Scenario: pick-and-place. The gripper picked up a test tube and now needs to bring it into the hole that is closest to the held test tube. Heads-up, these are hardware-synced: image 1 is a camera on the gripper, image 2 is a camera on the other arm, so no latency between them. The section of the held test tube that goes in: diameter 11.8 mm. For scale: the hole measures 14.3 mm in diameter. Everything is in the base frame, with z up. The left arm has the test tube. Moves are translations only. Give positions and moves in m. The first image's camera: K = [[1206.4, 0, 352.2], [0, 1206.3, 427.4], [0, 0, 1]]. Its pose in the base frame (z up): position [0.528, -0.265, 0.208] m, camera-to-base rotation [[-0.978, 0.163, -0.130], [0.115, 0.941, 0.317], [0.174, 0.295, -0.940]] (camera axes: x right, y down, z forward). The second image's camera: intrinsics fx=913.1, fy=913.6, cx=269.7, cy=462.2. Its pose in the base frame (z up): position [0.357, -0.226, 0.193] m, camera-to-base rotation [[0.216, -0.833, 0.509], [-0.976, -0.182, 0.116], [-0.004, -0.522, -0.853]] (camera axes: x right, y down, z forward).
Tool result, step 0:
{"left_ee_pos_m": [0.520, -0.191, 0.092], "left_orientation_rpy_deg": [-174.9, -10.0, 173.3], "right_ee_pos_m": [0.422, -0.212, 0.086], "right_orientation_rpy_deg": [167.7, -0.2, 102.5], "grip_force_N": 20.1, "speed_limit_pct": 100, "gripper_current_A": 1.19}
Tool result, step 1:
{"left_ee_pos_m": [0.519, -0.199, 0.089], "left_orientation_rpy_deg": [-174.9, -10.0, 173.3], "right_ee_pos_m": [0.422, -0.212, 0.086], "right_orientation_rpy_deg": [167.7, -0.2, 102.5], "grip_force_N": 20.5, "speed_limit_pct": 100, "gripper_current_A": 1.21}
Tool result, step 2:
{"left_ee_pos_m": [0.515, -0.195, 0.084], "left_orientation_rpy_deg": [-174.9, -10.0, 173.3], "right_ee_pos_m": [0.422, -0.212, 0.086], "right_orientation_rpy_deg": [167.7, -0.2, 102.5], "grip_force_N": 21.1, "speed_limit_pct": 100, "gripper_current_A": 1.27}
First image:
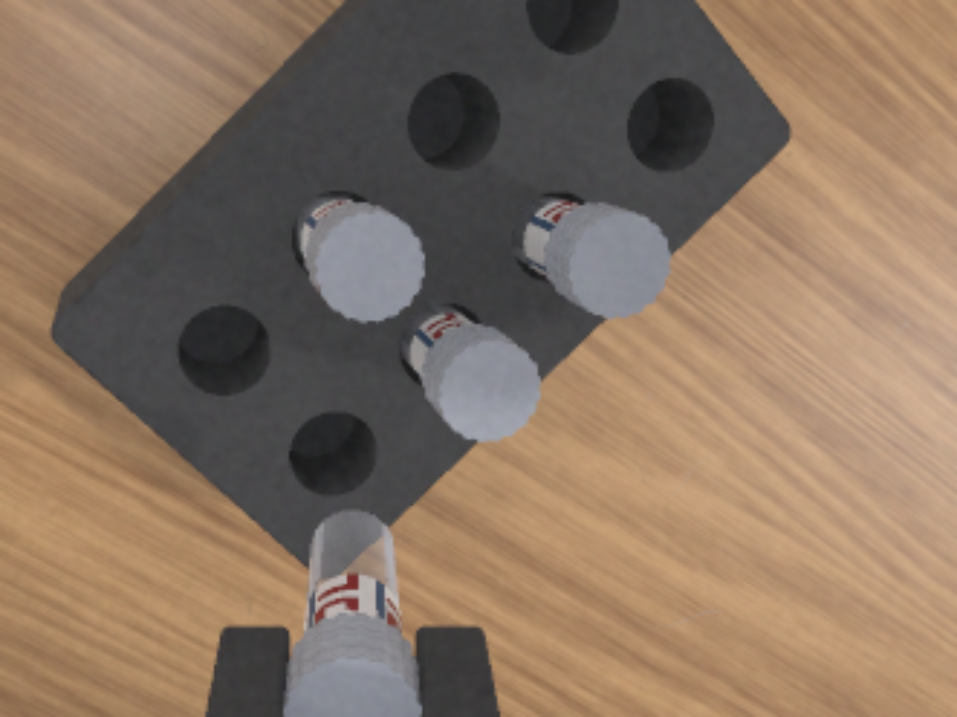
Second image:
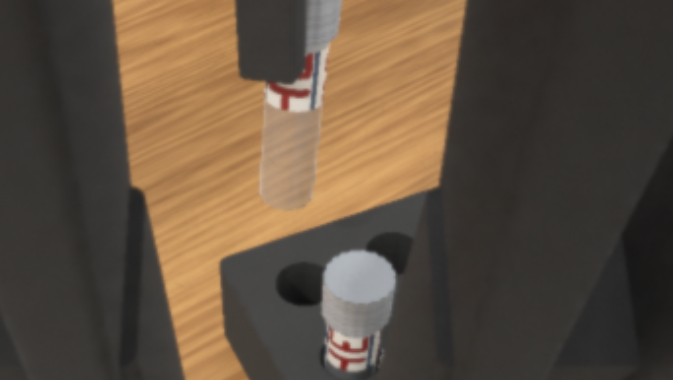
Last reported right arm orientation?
[167.7, -0.2, 102.5]

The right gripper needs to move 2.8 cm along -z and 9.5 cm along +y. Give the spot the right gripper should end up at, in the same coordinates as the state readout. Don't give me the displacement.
[0.422, -0.117, 0.058]

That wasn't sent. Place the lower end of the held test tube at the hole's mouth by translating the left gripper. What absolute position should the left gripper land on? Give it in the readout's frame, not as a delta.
[0.513, -0.200, 0.059]
